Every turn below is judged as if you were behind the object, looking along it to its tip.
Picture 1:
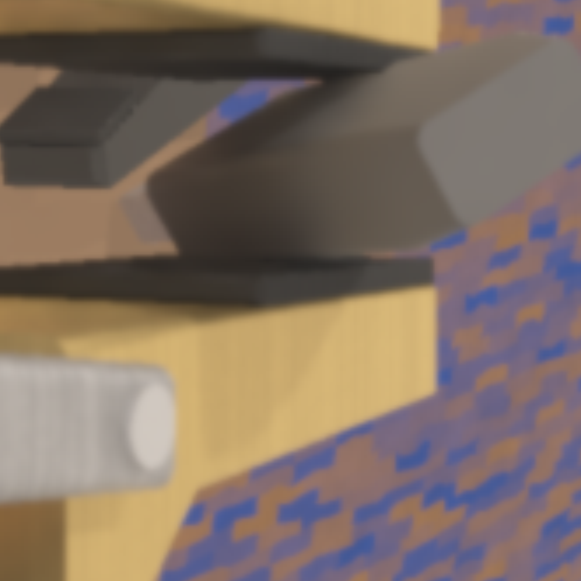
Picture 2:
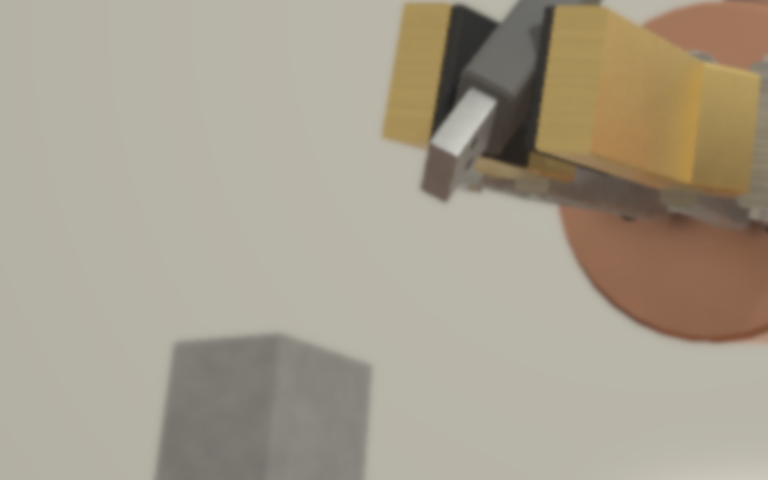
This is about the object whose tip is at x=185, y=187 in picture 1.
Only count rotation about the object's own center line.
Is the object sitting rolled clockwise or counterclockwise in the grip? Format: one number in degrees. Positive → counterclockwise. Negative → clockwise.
30
